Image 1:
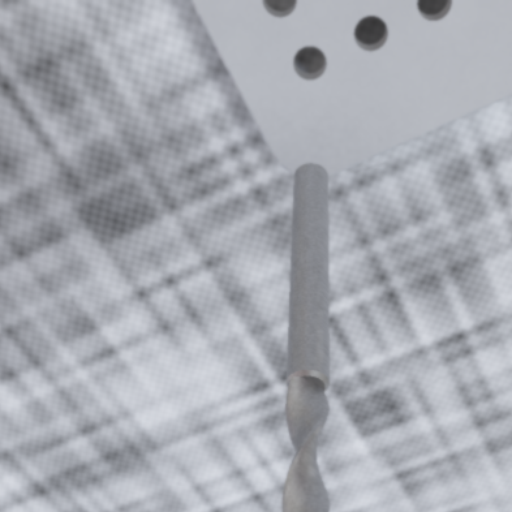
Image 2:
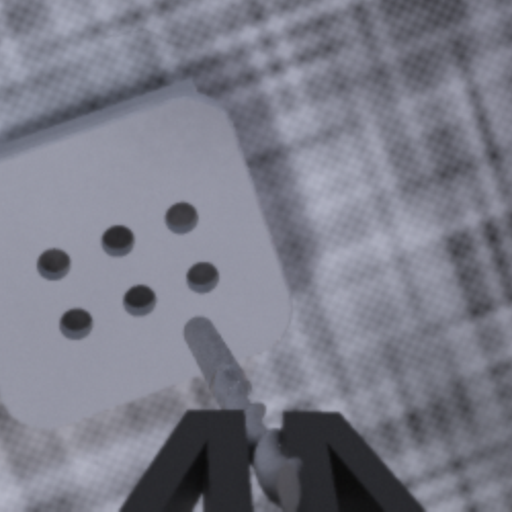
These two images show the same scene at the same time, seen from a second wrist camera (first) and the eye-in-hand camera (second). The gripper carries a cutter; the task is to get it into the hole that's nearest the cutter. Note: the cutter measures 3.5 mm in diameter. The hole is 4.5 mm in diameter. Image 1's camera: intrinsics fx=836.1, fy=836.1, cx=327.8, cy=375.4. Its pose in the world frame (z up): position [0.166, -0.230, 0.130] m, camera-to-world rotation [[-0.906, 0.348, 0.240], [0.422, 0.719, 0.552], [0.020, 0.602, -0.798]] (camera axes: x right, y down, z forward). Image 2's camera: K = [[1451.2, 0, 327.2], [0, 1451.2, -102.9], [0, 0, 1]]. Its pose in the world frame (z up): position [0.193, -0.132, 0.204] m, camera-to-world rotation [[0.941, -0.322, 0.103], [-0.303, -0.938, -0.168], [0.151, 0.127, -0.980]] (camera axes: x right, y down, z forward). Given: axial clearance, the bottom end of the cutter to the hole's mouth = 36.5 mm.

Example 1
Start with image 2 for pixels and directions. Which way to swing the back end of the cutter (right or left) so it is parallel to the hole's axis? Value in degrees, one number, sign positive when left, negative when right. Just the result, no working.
4
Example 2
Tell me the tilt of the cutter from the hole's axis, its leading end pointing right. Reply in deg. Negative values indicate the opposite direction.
-4
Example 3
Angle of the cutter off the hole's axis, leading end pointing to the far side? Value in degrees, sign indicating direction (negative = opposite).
13
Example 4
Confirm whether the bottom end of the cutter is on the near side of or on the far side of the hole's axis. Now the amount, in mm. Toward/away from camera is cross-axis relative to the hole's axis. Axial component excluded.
0.1 mm to the near side
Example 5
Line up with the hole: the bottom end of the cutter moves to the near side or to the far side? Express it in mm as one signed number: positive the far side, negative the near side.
0.1
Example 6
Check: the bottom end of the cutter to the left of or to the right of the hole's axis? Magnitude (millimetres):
0.0 mm
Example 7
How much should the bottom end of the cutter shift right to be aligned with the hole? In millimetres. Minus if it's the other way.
0.0
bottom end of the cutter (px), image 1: [311, 175]
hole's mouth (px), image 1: [309, 63]
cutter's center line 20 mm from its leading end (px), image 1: [308, 322]
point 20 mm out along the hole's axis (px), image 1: [310, 115]
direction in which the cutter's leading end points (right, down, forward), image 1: [0.00, -0.78, 0.63]
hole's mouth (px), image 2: [181, 218]
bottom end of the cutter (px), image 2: [198, 331]
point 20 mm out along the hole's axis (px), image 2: [190, 275]
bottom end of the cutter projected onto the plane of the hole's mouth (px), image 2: [181, 217]
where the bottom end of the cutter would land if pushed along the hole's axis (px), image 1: [310, 64]
